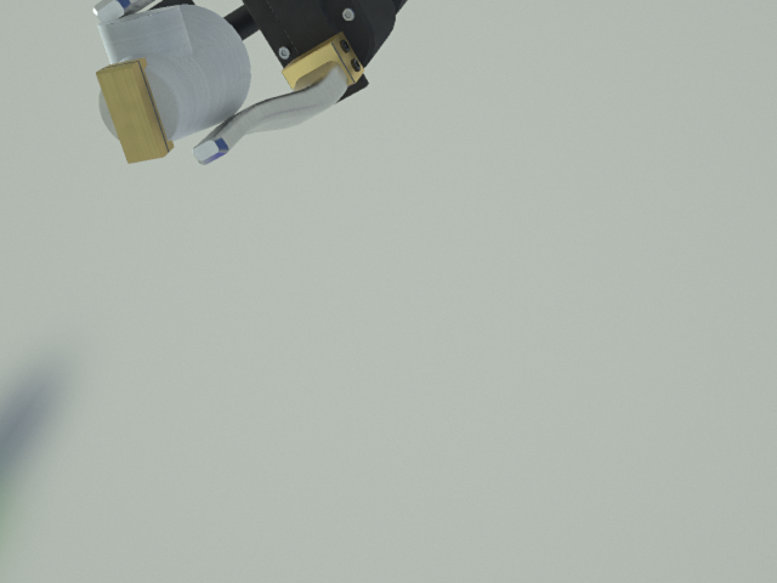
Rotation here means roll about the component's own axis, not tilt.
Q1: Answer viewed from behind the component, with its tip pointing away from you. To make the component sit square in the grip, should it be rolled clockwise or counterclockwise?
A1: Clockwise
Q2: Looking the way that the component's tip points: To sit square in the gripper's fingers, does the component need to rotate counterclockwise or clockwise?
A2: Clockwise
